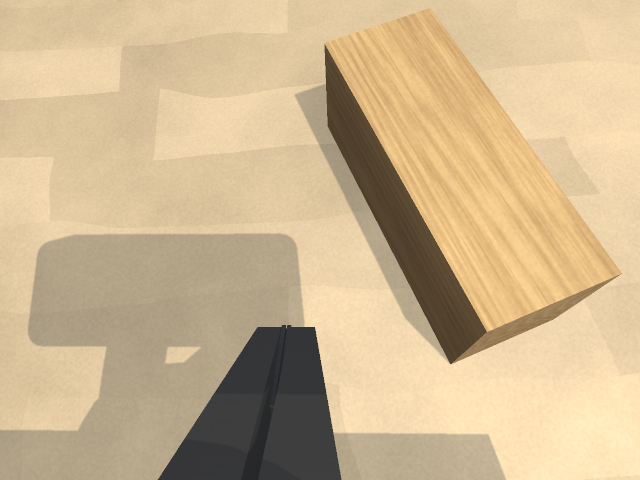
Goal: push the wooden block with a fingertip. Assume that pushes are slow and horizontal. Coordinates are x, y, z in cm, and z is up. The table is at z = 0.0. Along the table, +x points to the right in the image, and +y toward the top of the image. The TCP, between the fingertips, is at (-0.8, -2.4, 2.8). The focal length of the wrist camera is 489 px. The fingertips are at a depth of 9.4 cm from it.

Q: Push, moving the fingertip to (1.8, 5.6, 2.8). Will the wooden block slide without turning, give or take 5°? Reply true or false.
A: false
